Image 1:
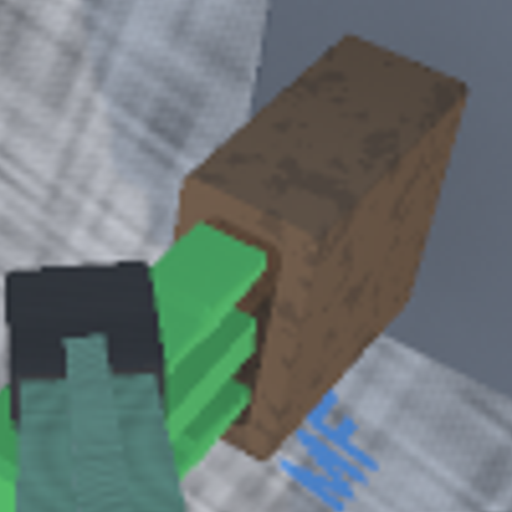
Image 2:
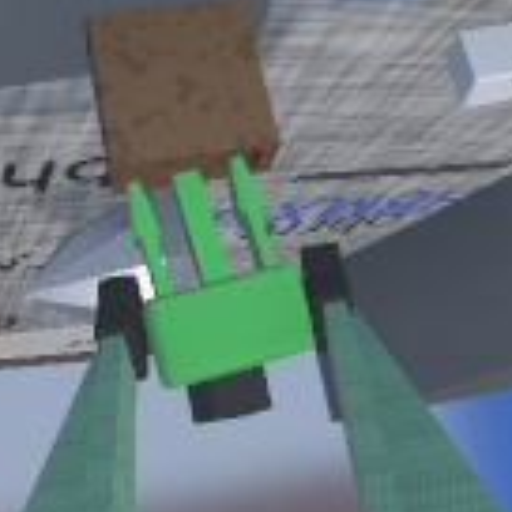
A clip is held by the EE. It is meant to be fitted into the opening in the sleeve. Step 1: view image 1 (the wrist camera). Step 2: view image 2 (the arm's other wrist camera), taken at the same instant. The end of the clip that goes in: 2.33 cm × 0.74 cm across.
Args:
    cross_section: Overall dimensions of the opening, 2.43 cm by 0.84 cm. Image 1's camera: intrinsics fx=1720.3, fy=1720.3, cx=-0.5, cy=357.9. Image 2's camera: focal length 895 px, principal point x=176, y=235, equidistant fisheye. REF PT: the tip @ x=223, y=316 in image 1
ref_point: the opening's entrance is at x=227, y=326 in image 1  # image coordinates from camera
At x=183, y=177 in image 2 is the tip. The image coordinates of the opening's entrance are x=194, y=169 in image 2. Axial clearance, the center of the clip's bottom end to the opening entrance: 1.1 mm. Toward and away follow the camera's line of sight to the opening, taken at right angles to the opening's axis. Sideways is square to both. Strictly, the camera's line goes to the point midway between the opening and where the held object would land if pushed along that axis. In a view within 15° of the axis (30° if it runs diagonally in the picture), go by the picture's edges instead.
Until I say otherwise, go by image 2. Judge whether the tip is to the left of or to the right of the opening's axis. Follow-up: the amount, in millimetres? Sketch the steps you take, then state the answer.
Tip at x=183, y=177, opening at x=194, y=169
Gap along the axis ≈ 1.1 mm
Pushed straight in, it lands at x=182, y=171
Its miss has a component of 11.8 px to the left
Scale that way ≈ 5.59 px/mm
Offset = 11.8 / 5.59 = 2.1 mm
Final answer: 2.1 mm left
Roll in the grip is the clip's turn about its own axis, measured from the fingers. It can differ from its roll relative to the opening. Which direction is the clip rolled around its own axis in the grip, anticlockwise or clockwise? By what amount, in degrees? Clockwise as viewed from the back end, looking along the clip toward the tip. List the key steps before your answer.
Across its tip, its midline runs from x=126, y=191 to x=239, y=163
Square in the fingers, that would run from x=127, y=194 to x=239, y=159
So it's rolled about 10° clockwise
Final answer: 10° clockwise
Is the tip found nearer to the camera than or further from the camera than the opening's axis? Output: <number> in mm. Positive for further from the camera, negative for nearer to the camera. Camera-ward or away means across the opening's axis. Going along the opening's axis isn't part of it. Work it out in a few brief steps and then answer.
Image 2: tip at x=183, y=177, opening at x=194, y=169
Image 1: tip at x=223, y=316, opening at x=227, y=326
Let g be the gap along the axis, d the offset away from image 2's camera, and s the offset to the right in image 2
s ≈ -2.1 mm
In image 2 it looks 0.9 mm out along the axis: 0.94 g + 0.35 d = 0.9
In image 1 it looks -0.9 mm across the axis (right is positive): -0.85 d + 0.53 s = -0.9
Solving: g = 1.1 mm, d = -0.3 mm
Final answer: -0.3
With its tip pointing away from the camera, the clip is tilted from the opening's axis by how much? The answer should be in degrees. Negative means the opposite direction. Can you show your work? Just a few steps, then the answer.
If it were straight, the clip would be seen about 70° from end-on
It's seen about 71° from end-on
Its back end leans 71 - 70 = 1° further from the camera, so its tip points nearer to the camera
Final answer: -1
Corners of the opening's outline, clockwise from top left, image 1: x=206, y=211, x=284, y=249, x=246, y=431, x=176, y=393
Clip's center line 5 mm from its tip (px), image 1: x=195, y=347
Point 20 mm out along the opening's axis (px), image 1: x=110, y=444
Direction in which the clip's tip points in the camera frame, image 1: [0.61, -0.60, 0.52]
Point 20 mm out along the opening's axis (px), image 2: x=215, y=275
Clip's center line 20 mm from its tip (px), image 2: x=215, y=281
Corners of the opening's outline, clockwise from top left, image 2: x=126, y=171, x=262, y=150, x=256, y=168, x=127, y=188
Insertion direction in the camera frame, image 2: [-0.18, -0.94, 0.29]
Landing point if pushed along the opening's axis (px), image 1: x=230, y=310
